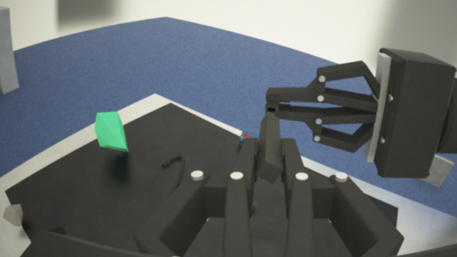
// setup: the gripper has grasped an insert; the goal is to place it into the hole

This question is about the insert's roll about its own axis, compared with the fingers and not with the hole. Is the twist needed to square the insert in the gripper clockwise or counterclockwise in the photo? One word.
counterclockwise
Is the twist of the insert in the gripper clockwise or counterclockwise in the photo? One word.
clockwise
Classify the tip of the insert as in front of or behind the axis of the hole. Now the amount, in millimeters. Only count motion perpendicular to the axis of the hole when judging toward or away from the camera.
0 mm
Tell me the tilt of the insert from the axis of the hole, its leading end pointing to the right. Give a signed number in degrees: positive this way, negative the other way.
-5
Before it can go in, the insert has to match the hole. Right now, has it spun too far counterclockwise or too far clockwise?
clockwise
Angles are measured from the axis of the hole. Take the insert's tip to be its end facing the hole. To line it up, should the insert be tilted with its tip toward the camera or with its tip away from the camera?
Tilt it 5° with its tip toward the camera.
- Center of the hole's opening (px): (271, 109)
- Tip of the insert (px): (269, 114)
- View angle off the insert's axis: 19°
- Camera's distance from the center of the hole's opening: 19.3 cm
